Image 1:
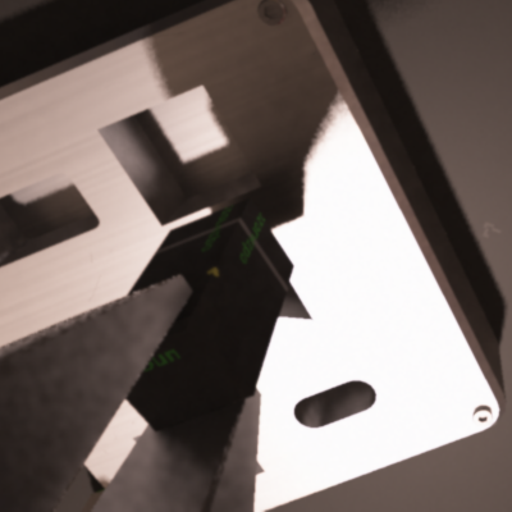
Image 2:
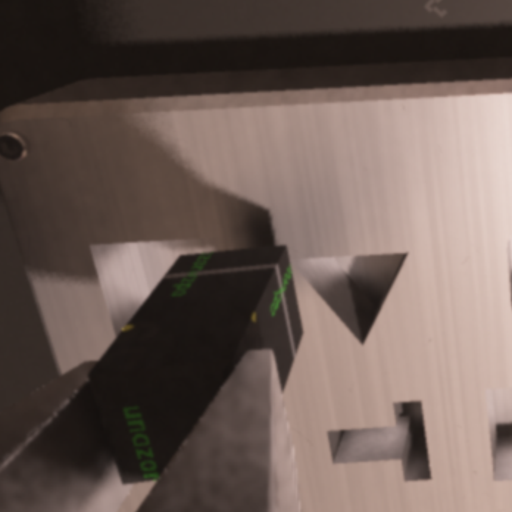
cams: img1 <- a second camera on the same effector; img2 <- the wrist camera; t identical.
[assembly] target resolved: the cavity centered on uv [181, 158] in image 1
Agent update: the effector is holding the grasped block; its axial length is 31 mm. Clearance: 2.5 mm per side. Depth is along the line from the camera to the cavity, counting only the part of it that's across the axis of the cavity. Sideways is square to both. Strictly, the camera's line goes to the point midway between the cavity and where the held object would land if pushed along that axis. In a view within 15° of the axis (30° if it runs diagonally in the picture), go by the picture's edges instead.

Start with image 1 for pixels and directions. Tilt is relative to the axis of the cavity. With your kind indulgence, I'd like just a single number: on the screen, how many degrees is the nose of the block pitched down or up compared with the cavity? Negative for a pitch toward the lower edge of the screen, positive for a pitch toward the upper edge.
+5°
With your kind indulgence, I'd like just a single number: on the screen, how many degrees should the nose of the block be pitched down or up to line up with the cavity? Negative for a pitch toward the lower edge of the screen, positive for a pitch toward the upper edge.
-5°
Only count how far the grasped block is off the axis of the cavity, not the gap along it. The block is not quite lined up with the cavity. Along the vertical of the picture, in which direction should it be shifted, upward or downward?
Upward
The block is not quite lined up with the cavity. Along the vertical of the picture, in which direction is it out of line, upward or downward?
Downward
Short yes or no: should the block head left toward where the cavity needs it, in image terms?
Yes
